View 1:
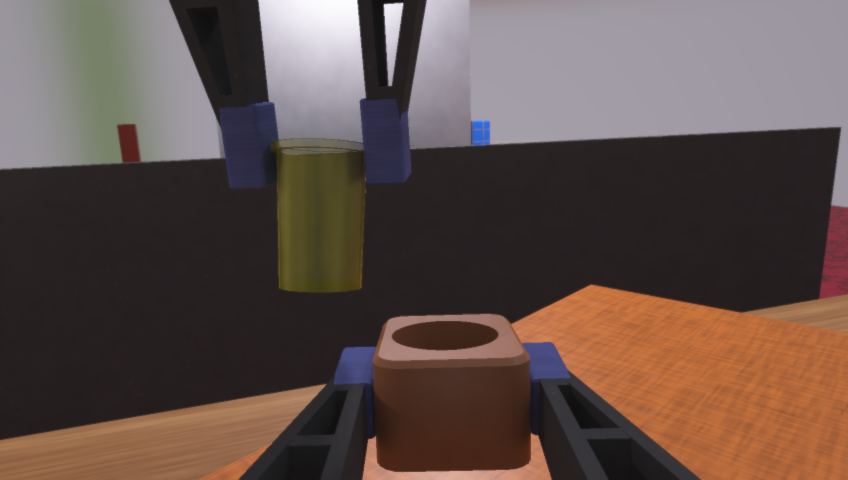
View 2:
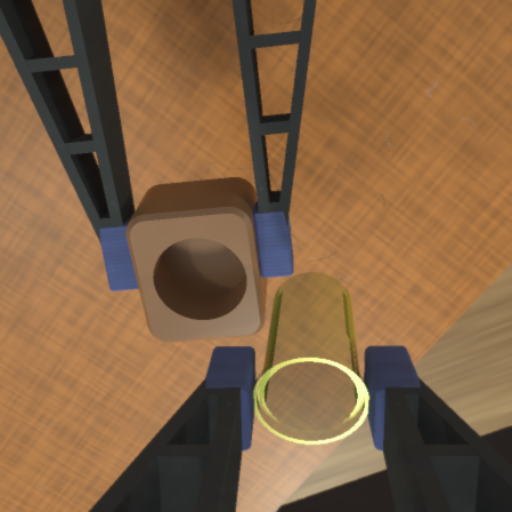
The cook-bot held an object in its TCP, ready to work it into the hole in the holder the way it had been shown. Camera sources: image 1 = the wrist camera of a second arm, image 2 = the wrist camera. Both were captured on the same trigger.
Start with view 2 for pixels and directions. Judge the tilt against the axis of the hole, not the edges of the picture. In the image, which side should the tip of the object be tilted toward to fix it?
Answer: Left
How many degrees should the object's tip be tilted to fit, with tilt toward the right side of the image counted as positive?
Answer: -2°
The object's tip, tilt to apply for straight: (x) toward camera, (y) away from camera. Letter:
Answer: y
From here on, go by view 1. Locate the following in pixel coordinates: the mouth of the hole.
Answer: (444, 334)
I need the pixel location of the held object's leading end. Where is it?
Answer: (320, 287)
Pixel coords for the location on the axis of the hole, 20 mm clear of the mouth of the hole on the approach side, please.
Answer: (442, 259)
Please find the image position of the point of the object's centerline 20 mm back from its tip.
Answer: (321, 213)
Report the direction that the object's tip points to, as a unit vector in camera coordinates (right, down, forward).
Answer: [-0.02, 1.00, 0.04]
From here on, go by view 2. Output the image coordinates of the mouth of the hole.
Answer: (200, 280)
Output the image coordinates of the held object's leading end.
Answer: (312, 304)
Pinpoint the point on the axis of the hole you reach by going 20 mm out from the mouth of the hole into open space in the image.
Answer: (190, 316)
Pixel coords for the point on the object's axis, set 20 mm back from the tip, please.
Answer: (311, 351)
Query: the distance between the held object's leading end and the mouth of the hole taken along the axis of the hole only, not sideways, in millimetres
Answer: 12.9 mm
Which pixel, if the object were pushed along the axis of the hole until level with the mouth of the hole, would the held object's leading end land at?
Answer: (311, 282)
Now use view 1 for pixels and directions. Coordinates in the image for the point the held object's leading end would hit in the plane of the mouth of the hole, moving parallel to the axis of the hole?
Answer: (323, 333)
